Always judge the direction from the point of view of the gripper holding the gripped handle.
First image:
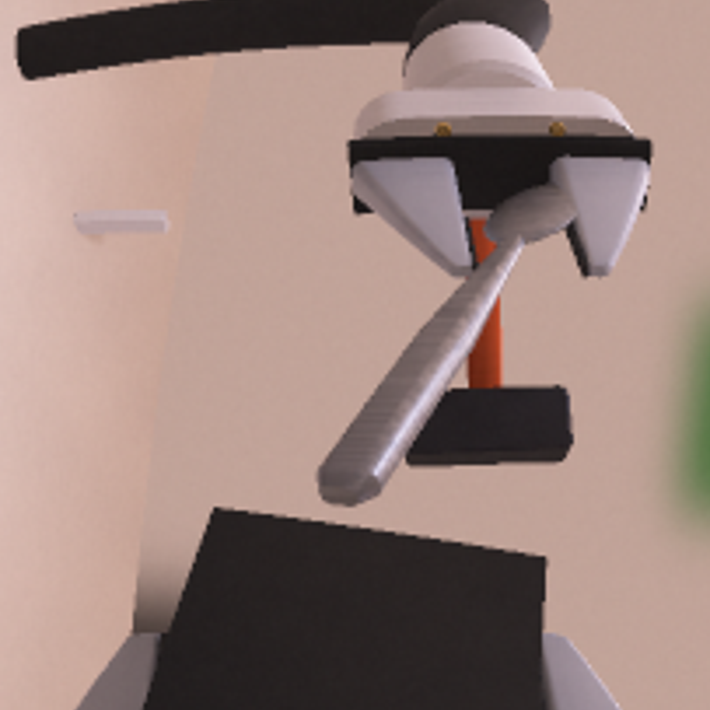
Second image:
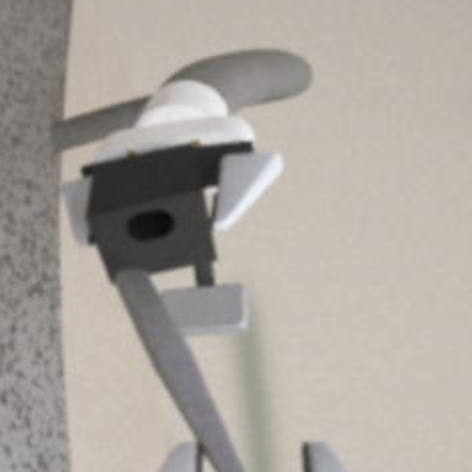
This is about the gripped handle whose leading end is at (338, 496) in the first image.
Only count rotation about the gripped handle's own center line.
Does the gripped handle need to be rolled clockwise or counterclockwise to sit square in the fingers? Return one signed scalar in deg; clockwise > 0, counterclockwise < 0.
-16
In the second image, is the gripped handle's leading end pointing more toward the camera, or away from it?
away
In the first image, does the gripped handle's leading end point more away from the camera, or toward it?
toward
